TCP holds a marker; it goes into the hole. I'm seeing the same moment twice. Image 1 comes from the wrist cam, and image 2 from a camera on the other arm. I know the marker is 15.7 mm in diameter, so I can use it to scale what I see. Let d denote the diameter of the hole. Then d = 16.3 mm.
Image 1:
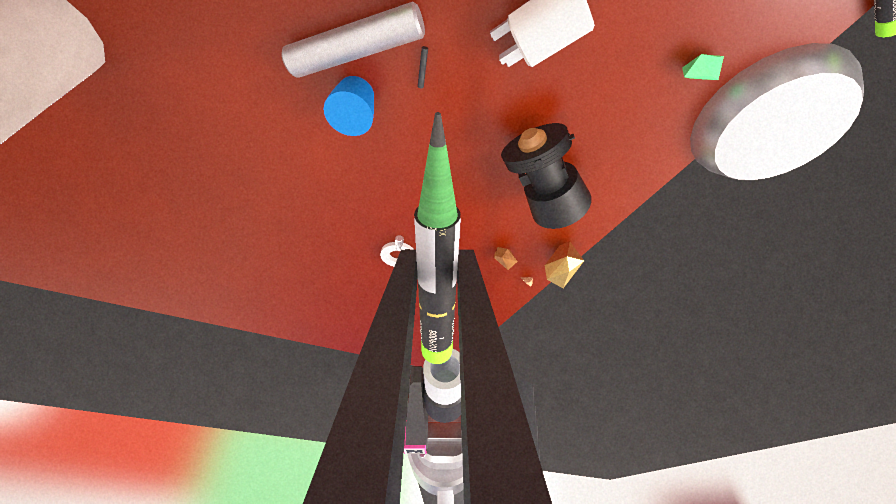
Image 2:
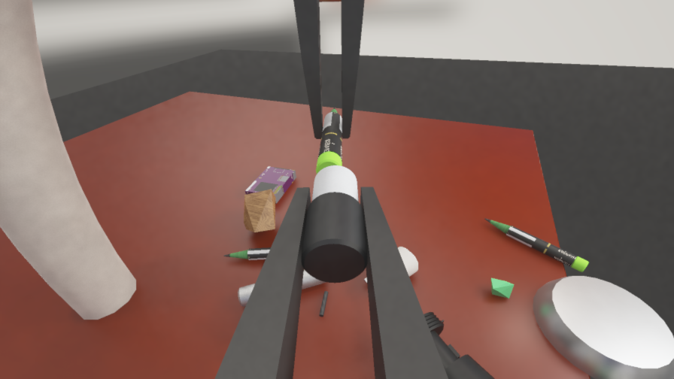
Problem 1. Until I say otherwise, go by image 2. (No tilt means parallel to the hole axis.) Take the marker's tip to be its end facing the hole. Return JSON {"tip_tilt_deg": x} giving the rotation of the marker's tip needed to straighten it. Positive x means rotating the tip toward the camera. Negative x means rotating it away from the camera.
{"tip_tilt_deg": -4}
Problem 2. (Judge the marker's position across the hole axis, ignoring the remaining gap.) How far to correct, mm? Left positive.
-4 mm
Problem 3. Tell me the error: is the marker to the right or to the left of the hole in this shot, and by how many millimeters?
To the left, 4 millimeters
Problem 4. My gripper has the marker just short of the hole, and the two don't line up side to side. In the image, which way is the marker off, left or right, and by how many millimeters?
Left, 4 mm
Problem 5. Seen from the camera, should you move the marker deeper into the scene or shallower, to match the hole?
Shallower
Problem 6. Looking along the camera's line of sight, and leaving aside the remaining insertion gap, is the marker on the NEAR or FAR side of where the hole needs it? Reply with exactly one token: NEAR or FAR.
FAR
